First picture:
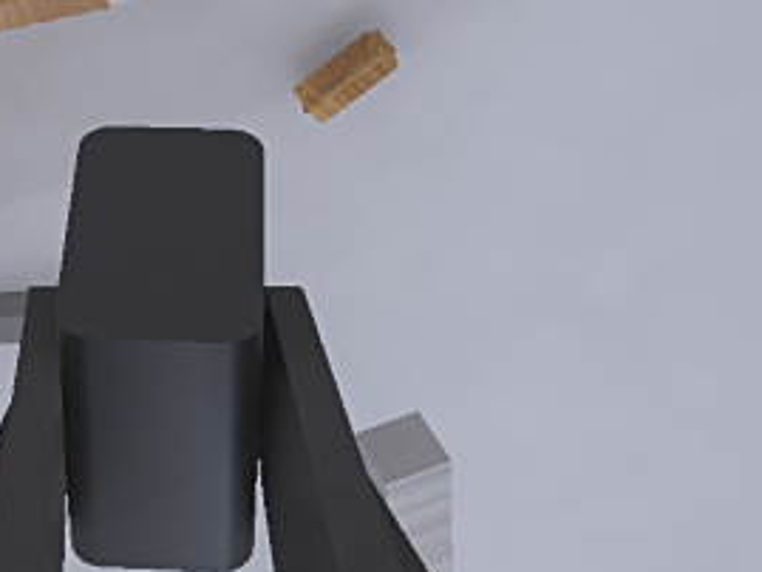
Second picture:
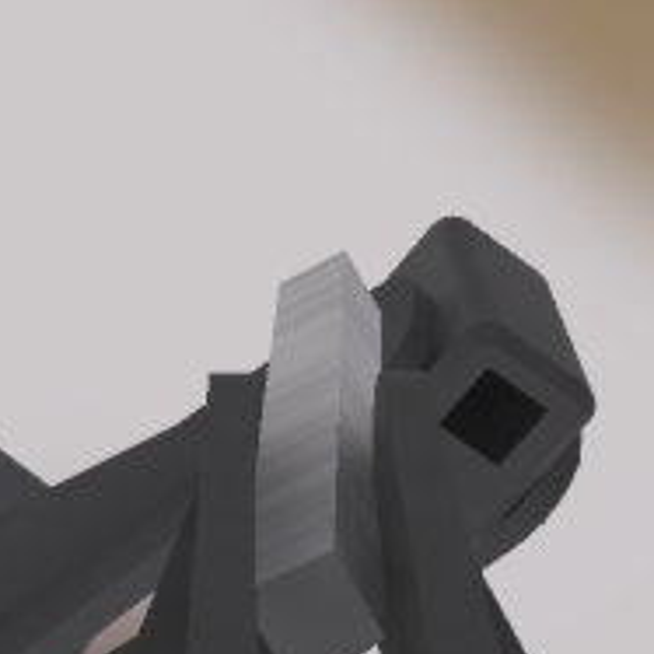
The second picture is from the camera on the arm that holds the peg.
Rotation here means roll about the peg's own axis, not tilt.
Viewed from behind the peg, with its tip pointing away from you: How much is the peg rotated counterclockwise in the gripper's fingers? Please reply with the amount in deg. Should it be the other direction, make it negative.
29
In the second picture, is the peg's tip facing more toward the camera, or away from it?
away
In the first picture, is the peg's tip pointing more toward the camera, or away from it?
toward
